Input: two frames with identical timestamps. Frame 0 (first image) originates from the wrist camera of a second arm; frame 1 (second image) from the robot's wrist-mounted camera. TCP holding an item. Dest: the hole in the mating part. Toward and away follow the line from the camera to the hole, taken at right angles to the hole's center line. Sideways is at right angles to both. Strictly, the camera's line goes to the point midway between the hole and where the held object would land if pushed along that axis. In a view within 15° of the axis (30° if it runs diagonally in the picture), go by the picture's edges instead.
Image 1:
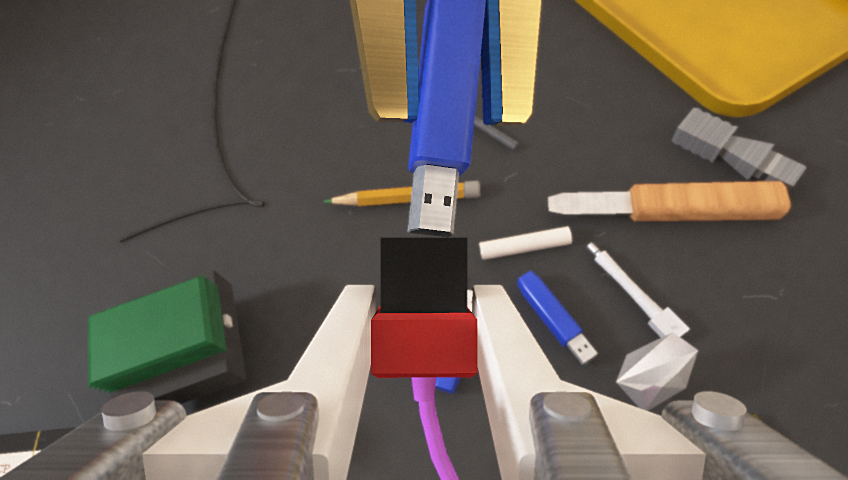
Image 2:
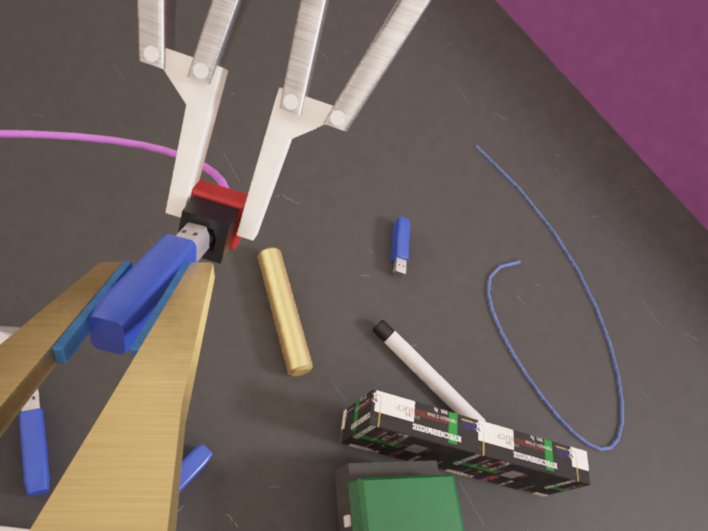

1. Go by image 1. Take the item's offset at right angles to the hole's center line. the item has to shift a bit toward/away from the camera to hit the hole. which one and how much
away, 1.2 mm

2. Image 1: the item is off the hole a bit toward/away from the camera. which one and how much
toward, 1.2 mm

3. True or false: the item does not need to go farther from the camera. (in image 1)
False

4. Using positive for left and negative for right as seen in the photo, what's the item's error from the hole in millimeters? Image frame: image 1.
-1.4 mm

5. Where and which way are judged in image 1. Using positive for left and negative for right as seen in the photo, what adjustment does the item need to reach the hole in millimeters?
+1.4 mm

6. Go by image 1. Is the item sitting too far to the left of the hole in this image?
No

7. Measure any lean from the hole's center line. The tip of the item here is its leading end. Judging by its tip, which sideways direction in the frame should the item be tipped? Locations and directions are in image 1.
Right

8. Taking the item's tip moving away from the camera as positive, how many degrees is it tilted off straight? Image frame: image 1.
-5°
